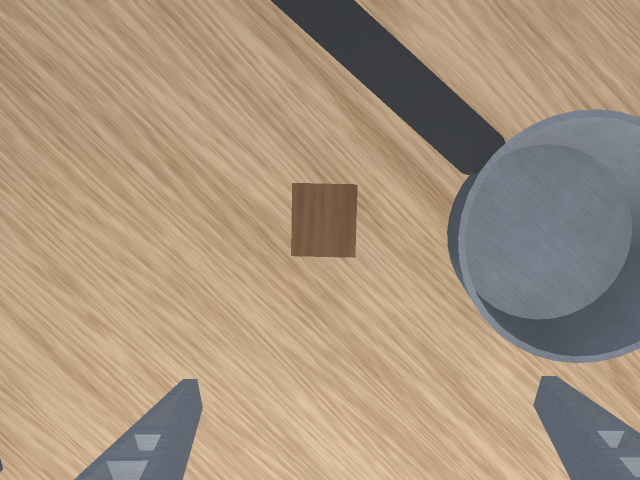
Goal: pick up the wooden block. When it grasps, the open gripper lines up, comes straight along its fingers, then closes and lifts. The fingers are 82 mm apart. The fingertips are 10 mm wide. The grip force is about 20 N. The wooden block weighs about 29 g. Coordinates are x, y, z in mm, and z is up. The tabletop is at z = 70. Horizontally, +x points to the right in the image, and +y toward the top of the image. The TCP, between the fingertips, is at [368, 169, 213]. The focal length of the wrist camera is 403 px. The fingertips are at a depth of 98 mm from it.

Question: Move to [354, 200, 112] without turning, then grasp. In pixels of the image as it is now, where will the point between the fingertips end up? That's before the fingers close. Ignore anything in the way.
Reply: [317, 232]

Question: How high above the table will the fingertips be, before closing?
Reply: 42 mm

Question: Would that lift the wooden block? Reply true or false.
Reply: true

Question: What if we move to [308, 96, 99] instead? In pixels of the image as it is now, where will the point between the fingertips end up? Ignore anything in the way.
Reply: [234, 421]
